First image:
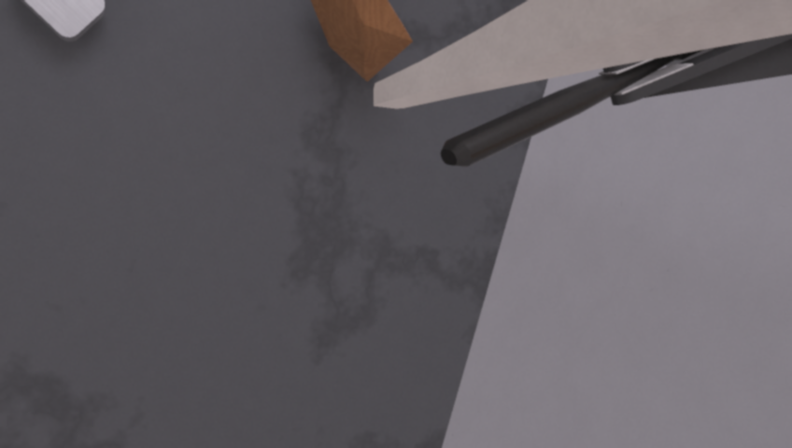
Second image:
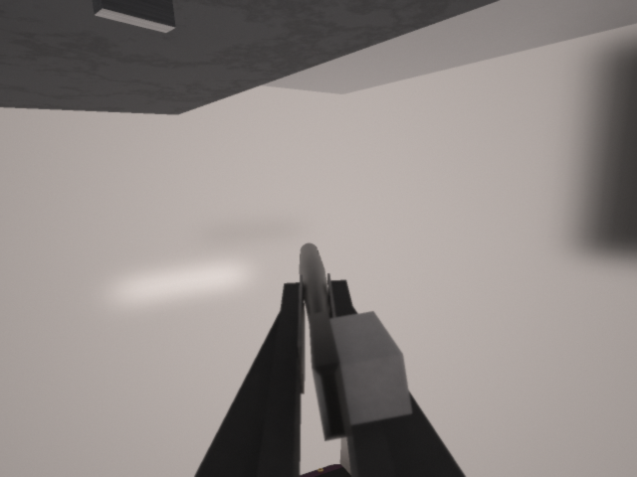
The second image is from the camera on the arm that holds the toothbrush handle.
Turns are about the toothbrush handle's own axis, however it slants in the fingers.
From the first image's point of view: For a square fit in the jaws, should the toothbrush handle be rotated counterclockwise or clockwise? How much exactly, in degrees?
counterclockwise, 7 degrees
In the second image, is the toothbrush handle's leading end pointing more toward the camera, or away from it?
away
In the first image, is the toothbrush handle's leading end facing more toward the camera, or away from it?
toward
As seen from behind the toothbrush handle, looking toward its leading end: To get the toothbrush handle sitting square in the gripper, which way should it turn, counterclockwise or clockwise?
clockwise
